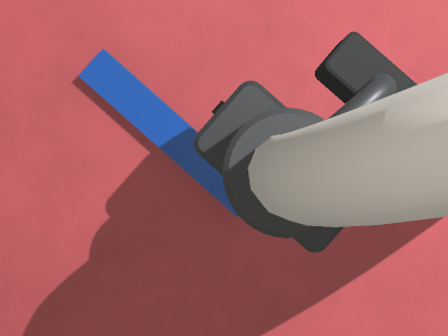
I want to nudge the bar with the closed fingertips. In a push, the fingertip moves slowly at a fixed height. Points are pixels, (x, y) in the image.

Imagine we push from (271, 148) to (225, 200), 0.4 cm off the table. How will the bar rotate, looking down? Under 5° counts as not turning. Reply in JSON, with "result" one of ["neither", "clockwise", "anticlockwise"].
{"result": "clockwise"}
